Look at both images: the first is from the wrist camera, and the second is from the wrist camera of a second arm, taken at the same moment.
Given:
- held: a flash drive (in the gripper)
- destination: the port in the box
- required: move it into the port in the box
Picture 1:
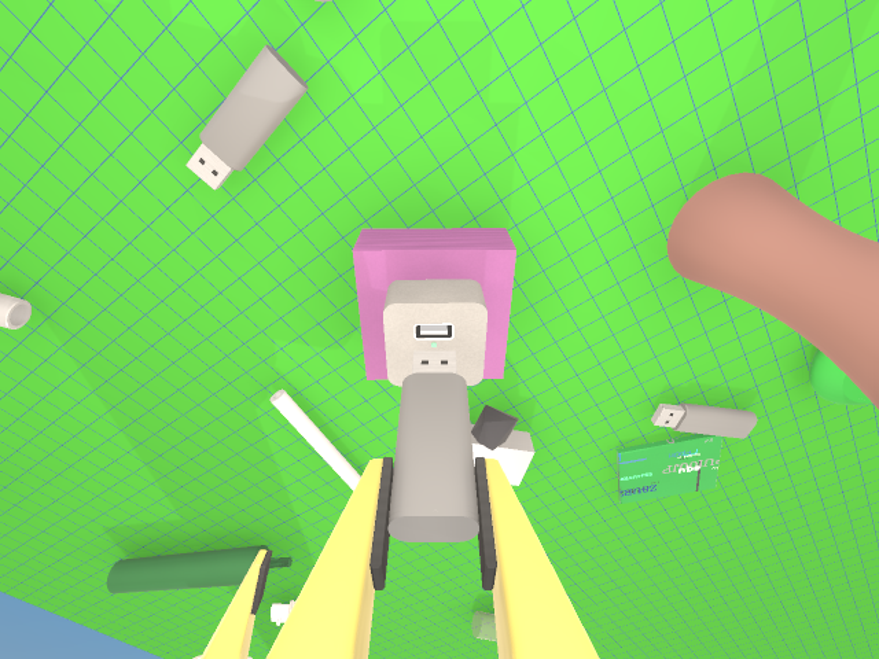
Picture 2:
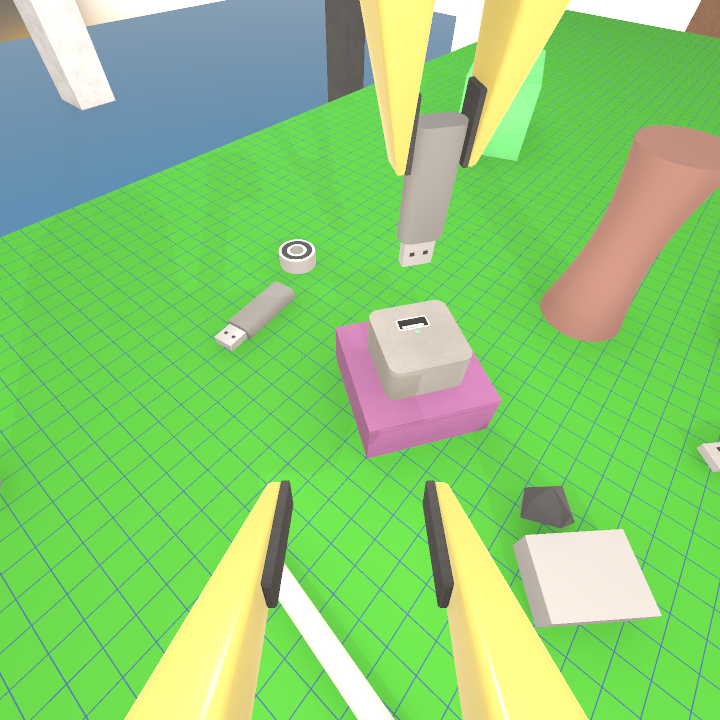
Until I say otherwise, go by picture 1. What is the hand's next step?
Swing the flash drive's back end 3° nearer to the camera, pivoting on its tip. Move the flash drive 8.0 mm further from the camera. Then slide it straight in.
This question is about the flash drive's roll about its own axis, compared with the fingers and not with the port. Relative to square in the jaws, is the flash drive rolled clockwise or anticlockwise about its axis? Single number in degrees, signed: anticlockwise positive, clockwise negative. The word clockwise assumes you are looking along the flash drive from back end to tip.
0
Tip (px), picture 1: (434, 356)
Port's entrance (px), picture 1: (433, 331)
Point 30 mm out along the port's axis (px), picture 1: (434, 386)
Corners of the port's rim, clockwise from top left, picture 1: (415, 325), (452, 325), (451, 337), (415, 338)
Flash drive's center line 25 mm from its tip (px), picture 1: (434, 421)
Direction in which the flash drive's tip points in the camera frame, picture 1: [0.00, -0.57, 0.82]
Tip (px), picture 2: (414, 261)
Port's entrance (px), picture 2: (412, 323)
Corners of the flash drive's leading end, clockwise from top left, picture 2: (398, 260), (426, 255), (431, 262), (401, 267)
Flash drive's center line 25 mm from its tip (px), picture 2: (424, 203)
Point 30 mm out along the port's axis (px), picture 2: (423, 267)
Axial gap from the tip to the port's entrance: 26.5 mm
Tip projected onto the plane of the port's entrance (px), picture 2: (406, 310)
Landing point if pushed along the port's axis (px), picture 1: (433, 311)
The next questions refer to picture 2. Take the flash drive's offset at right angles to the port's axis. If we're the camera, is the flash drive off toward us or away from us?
away from us
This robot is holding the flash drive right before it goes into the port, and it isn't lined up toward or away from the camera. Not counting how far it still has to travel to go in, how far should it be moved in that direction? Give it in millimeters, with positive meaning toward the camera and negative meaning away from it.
+7.2 mm
